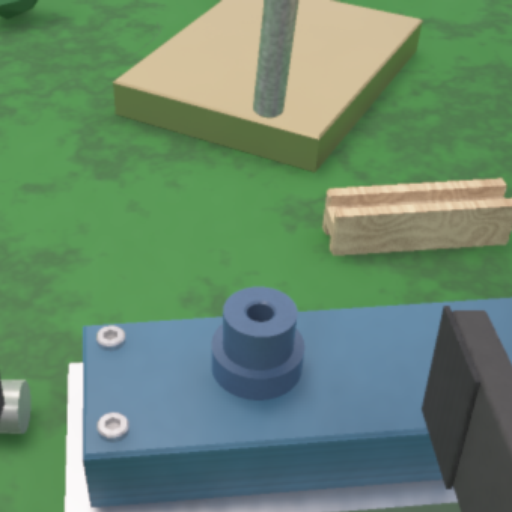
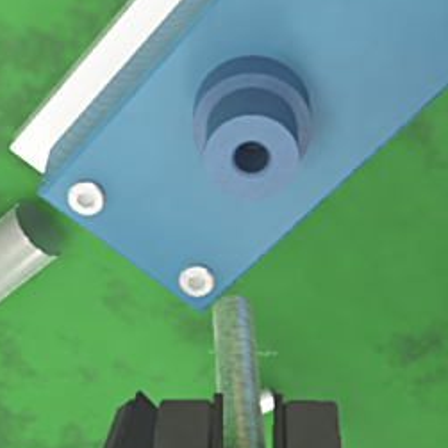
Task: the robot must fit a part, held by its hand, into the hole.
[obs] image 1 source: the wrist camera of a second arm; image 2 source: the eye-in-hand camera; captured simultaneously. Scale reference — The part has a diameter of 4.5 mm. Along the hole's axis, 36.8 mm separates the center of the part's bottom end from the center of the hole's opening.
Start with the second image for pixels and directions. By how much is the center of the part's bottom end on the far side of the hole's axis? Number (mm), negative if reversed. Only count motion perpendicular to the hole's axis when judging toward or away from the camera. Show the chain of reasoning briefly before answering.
The second image: tip at [232, 309], hole at [251, 159]
The first image: tip at [267, 110], hole at [260, 311]
Let g be the gap along the axis, d the offset away from the second image's camera, and s the offset to the right in the second image
s ≈ -2.0 mm
In the second image it looks 16.7 mm out along the axis: 0.48 g + 0.88 d + 0.01 s = 16.7
In the first image it looks 28.7 mm out along the axis: 0.74 g - 0.53 d - 0.41 s = 28.7
Solving: g = 36.9 mm, d = -1.1 mm
Final answer: -1.1

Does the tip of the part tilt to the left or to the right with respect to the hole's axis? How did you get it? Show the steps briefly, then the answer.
Tip at [232, 309]
20 mm back along its center line: [241, 423]
If it were straight, that would be at [228, 423]
The difference has a component of 12.5 px to the right
At about 9.8 px/mm, that's 12.5 / 9.8 = 1.3 mm
Its tail end leans asin(1.3 / 20) = 4° that way, so its tip points to the left
Final answer: left

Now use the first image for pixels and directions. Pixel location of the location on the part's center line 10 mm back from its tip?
[276, 43]

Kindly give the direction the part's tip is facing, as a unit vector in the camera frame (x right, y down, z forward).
[-0.04, 0.67, 0.74]

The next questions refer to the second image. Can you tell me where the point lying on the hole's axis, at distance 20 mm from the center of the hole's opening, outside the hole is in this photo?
[250, 238]

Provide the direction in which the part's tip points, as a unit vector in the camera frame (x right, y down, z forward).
[-0.04, -0.68, 0.73]

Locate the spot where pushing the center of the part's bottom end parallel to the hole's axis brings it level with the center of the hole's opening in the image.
[237, 152]

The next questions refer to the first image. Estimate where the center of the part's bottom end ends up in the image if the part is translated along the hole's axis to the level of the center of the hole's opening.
[255, 302]
